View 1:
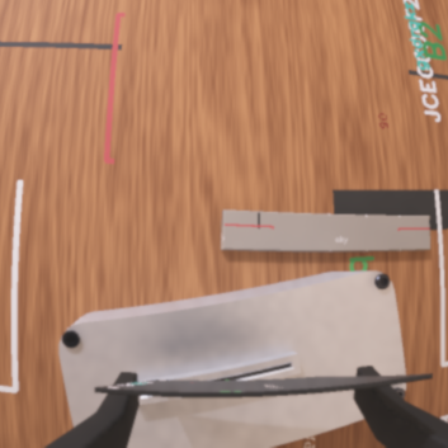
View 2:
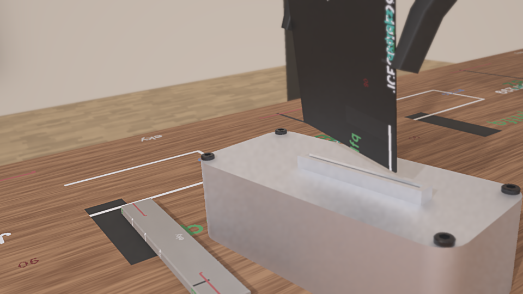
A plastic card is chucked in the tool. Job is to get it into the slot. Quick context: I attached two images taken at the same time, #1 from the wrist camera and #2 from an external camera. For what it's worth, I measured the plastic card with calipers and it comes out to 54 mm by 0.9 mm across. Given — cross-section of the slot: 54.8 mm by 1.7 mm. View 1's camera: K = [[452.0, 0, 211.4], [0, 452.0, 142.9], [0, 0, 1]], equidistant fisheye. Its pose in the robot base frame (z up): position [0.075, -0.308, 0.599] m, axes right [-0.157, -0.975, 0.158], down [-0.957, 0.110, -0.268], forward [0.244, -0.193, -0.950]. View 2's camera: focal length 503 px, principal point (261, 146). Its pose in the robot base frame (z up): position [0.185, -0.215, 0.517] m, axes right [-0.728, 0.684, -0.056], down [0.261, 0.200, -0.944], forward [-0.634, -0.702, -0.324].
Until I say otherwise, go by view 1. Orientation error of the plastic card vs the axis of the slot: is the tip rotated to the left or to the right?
right
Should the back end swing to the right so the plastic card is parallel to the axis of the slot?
yes
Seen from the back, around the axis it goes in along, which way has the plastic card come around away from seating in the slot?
Clockwise
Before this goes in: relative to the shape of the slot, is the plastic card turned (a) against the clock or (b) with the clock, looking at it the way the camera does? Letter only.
b
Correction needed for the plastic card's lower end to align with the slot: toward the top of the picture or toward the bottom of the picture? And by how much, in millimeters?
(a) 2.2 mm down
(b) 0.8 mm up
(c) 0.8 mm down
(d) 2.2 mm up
a
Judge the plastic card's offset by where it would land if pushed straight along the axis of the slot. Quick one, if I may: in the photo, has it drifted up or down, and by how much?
Up, 2.2 mm
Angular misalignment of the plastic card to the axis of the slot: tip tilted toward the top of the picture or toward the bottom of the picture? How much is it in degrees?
down, 13°
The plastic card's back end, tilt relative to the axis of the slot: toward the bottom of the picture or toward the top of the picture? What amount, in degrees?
up, 13°
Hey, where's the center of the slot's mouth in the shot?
(218, 381)
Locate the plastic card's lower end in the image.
(238, 381)
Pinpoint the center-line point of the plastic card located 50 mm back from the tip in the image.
(251, 386)
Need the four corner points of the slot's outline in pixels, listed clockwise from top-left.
(143, 391), (290, 363), (290, 367), (143, 396)
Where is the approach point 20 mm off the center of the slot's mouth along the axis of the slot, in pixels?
(229, 396)
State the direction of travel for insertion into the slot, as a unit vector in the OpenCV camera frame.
[-0.16, 0.27, 0.95]
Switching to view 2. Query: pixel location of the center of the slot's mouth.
(358, 168)
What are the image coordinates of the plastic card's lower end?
(345, 144)
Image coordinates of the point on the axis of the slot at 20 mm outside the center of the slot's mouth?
(359, 121)
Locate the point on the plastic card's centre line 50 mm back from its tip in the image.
(337, 27)
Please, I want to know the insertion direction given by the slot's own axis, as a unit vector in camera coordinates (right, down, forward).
[0.06, 0.94, 0.32]
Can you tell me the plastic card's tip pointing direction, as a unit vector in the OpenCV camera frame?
[0.15, 0.82, 0.55]
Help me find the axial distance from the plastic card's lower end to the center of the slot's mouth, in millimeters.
9.5 mm
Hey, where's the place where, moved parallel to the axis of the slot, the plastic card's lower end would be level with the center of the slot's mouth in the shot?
(346, 166)
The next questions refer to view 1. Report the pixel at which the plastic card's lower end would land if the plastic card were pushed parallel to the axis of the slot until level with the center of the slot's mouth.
(233, 375)
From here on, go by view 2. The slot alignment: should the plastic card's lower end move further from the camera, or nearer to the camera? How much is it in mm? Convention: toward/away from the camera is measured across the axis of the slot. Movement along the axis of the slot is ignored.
nearer, 2.2 mm
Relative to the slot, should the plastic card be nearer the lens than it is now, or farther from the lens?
Nearer
